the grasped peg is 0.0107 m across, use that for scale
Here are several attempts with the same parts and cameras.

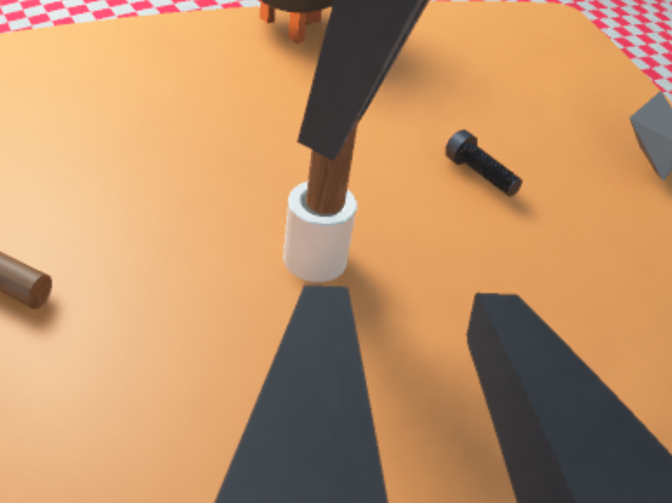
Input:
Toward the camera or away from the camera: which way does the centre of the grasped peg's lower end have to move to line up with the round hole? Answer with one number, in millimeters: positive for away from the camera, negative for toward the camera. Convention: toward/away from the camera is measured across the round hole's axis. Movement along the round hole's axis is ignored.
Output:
8.2

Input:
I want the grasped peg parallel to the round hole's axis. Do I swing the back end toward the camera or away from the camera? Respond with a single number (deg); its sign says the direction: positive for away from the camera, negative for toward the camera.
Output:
0

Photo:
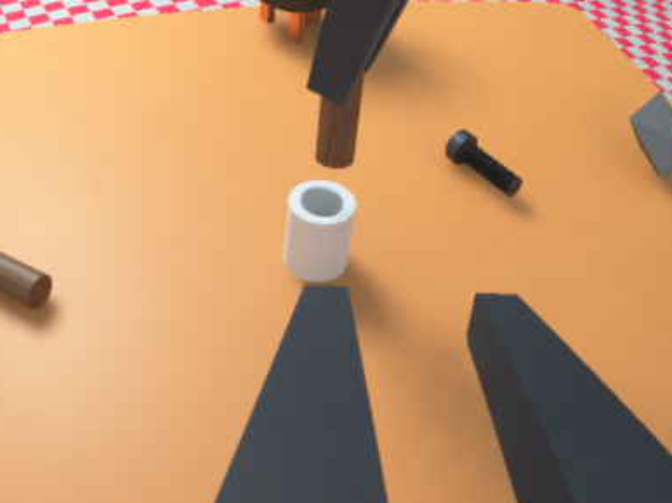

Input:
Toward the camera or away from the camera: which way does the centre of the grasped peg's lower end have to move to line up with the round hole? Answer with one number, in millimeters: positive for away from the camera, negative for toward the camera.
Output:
-1.2

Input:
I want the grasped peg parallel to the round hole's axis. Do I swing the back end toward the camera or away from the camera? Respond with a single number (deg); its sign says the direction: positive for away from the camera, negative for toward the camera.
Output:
-6

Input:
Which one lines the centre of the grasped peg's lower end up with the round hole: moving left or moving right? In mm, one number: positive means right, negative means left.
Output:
-1.6

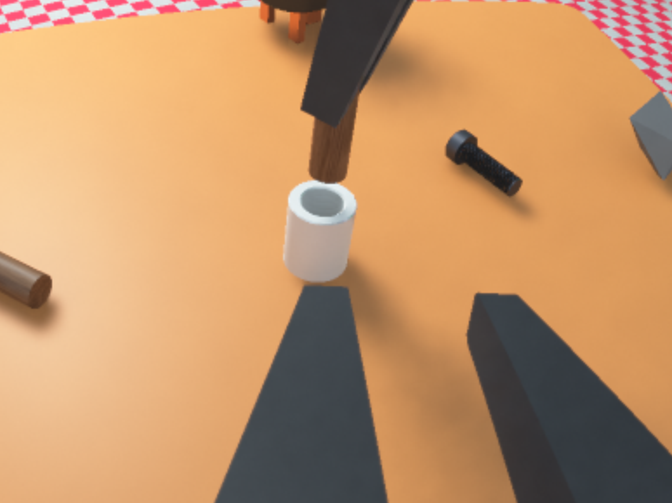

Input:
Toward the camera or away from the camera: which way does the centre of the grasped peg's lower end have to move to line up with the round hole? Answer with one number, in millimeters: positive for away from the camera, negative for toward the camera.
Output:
-0.1

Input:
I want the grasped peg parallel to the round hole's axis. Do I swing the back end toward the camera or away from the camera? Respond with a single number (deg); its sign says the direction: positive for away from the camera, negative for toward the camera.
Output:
0

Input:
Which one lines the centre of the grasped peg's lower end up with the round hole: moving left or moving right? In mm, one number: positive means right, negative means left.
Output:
-0.2

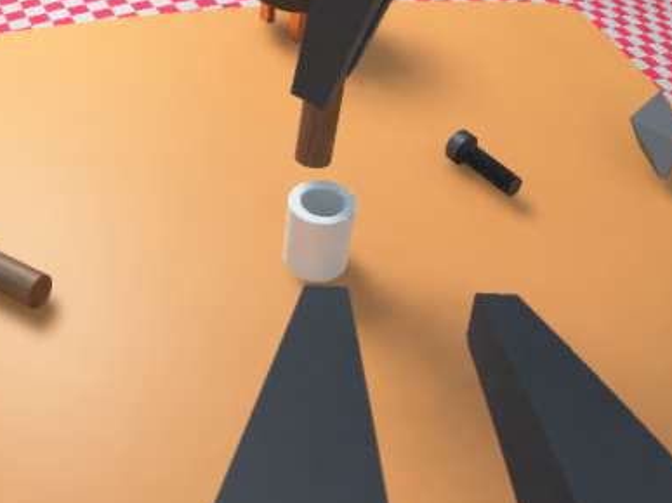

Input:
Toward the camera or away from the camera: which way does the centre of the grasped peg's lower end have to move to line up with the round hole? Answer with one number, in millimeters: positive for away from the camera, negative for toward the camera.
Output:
-10.7

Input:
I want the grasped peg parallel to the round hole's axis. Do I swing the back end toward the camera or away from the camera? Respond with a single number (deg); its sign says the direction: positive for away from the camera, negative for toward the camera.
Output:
-6

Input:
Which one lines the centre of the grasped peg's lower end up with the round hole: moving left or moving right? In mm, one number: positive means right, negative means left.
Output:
4.4

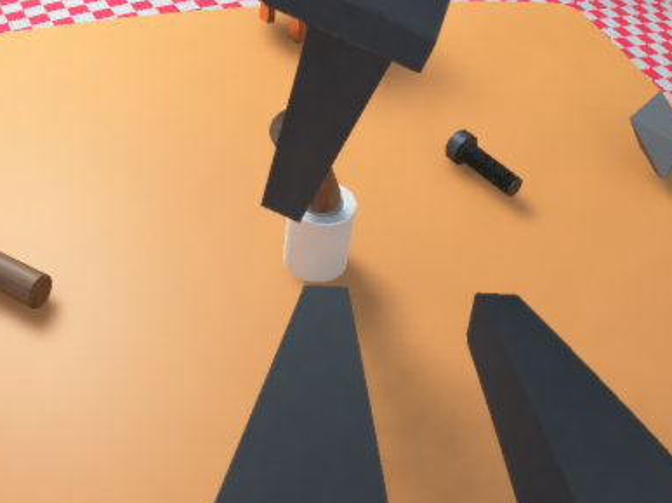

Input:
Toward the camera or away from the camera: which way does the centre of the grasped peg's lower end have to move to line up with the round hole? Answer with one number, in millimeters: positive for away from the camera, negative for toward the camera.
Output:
1.8

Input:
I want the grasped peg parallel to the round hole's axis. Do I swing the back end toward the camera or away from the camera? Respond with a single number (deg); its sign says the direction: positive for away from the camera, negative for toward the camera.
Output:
32

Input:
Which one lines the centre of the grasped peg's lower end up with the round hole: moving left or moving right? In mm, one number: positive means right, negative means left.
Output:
0.4
